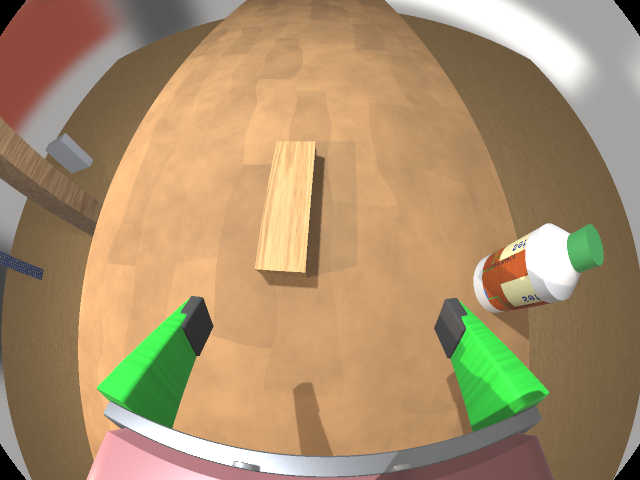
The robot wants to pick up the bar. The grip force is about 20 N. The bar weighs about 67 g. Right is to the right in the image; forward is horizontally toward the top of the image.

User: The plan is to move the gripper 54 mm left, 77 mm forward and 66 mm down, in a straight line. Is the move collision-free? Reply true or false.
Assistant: true

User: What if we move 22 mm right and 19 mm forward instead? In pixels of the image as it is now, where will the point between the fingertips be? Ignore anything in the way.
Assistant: (375, 273)

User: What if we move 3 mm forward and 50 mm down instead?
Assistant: (323, 315)
